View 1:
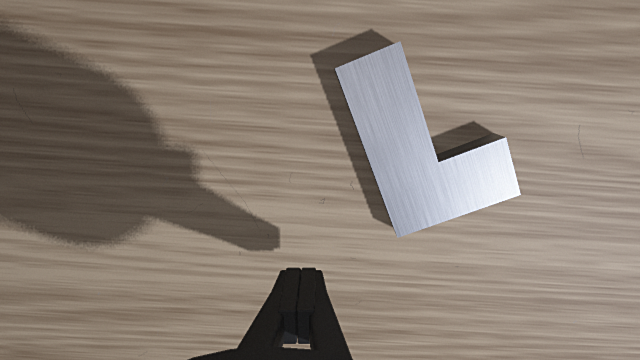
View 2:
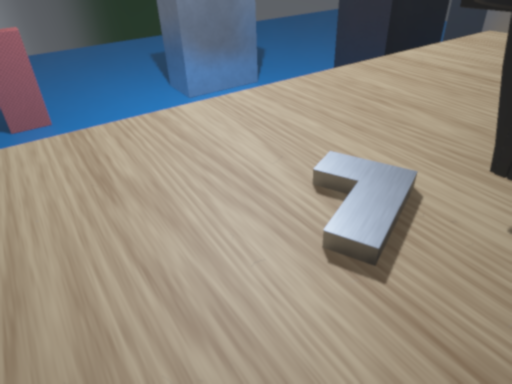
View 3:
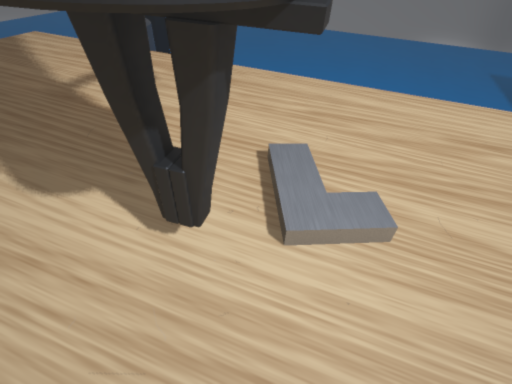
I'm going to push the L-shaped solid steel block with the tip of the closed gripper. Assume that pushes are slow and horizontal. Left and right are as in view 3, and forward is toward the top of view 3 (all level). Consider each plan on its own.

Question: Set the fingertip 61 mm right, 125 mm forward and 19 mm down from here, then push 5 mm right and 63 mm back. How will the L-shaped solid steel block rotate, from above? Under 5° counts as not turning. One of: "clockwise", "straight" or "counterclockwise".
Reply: straight

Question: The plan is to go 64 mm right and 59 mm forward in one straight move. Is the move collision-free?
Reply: Yes.

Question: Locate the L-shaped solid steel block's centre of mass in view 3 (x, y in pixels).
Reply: [312, 193]
